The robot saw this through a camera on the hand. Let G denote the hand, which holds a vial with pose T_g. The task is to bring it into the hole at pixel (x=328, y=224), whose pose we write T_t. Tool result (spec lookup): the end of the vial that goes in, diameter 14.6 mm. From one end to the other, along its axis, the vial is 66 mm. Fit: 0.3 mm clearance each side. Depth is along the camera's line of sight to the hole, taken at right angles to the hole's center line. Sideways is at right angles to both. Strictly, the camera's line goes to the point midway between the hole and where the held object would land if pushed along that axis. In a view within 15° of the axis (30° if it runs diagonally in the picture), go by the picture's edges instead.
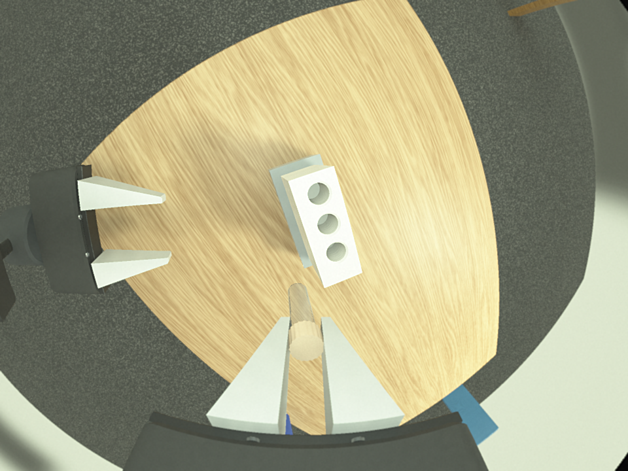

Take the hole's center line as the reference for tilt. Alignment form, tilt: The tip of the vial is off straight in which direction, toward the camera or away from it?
The tip is off straight by 5.4° away from the camera.

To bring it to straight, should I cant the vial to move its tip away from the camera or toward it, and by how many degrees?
Tip toward the camera, 5.4°

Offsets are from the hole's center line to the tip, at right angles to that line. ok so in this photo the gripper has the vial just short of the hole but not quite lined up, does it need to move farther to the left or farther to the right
farther to the right

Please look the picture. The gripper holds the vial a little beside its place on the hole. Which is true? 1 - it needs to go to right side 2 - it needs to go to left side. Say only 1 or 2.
1

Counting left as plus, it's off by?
42.3 mm

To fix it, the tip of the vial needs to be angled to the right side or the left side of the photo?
It needs to be angled to the left side.

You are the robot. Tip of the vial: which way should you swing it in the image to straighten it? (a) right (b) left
b

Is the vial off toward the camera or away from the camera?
away from the camera

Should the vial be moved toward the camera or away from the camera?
toward the camera

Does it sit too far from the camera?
Yes.
